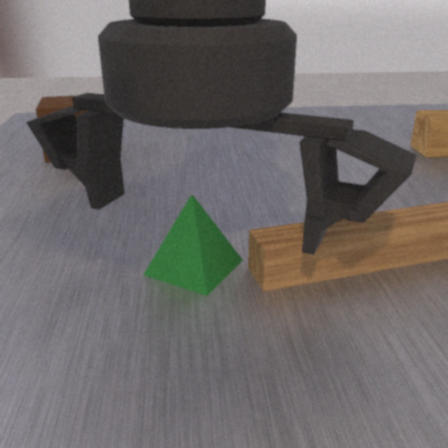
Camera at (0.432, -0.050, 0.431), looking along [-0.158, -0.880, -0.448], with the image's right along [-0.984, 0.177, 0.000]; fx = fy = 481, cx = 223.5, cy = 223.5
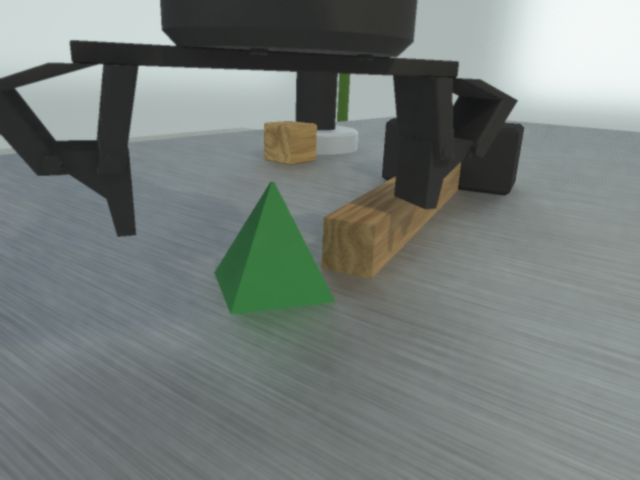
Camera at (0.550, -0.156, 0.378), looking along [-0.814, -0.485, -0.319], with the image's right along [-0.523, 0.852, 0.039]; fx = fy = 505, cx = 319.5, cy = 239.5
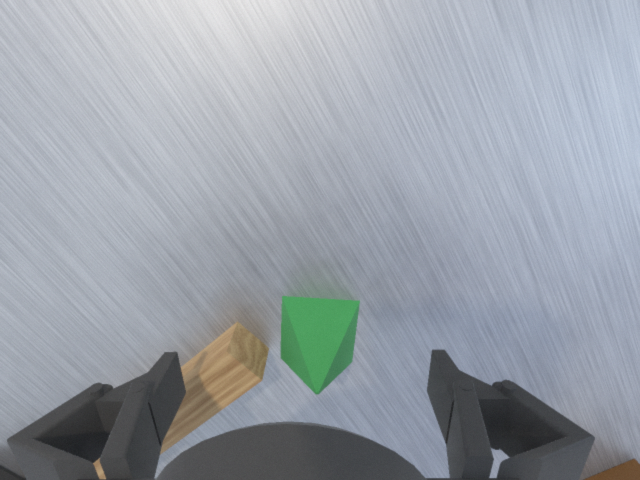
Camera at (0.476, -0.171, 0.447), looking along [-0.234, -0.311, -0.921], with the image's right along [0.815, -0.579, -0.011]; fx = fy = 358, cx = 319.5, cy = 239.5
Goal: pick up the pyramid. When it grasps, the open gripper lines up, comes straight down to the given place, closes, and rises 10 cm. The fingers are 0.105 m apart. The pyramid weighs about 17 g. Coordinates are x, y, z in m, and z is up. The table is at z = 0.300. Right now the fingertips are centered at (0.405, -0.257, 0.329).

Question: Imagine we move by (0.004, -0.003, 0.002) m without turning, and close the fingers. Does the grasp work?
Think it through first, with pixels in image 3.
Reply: Open fingertips: (192, 377) and (443, 375)
Their height above the table: 0.031 m
Way in: clear.
The fingers overlap it by 0.009 m from their tips.
Width at the pads: 0.009 m
Once gripped, the pads press on it about 25° from head-on.
Weight: about 17 g
Center of mass: (318, 344), 0.000 m horizontally from the middle of where it's gripped
The pads can hold that.
Answer: Yes
